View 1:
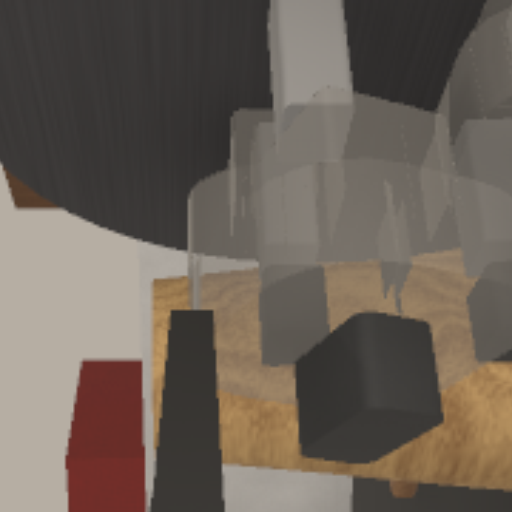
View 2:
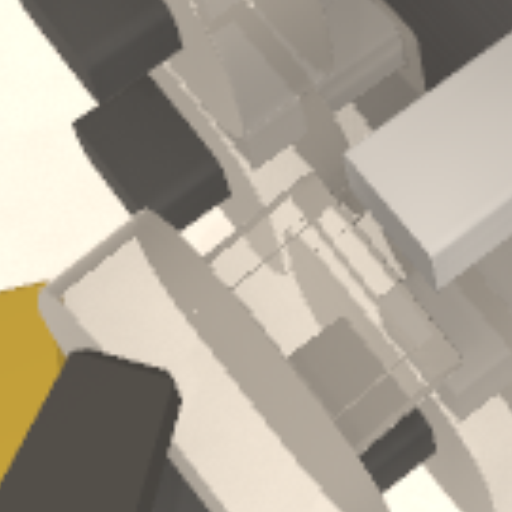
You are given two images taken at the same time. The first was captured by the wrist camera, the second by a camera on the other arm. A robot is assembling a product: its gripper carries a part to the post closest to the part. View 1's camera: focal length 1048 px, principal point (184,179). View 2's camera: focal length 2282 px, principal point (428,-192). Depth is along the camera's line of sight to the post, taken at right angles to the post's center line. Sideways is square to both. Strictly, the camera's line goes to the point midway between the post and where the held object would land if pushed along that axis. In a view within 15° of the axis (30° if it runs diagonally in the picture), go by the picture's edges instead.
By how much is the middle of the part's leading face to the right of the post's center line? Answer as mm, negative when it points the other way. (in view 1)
3.8
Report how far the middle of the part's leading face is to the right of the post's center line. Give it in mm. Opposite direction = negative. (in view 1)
3.8
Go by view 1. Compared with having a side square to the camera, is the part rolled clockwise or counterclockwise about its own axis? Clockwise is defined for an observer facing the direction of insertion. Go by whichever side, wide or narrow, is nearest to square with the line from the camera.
clockwise
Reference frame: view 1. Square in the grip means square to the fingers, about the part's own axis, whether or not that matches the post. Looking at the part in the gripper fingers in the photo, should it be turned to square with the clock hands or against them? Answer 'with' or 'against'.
against
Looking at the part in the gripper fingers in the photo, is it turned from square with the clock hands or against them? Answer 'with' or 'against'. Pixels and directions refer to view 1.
with
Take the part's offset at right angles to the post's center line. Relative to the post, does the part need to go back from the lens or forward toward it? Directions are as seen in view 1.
Back from the lens, 2.5 mm.
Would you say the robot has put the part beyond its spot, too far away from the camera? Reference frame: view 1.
No
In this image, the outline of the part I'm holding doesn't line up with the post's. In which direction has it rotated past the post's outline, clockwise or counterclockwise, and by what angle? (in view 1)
Clockwise, 22°.
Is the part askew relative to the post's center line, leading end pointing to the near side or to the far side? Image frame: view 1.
far side
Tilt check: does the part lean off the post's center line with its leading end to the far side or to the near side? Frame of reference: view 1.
far side
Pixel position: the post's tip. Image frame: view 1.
(314,134)
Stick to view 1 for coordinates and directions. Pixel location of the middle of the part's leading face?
(340,151)
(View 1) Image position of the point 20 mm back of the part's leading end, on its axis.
(351,263)
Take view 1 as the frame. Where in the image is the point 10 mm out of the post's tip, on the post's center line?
(319,188)
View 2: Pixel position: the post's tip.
(389,222)
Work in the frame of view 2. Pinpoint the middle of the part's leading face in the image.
(374,276)
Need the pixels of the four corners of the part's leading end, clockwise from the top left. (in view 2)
(312,167), (467,361), (432,379), (288,198)
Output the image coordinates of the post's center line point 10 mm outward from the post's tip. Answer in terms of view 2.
(324,271)
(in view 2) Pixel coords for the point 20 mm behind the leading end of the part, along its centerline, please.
(247,383)
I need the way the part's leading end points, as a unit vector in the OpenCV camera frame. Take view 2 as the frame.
[0.75, -0.56, 0.35]
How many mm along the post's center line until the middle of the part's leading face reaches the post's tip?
5.0 mm
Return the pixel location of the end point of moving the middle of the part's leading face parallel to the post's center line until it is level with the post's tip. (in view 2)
(406,252)
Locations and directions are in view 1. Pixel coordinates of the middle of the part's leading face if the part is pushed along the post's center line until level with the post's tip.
(337,124)
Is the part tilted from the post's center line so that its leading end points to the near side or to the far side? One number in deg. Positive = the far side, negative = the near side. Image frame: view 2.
2
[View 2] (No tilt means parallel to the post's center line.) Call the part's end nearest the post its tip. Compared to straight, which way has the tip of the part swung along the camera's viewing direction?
Away from the camera
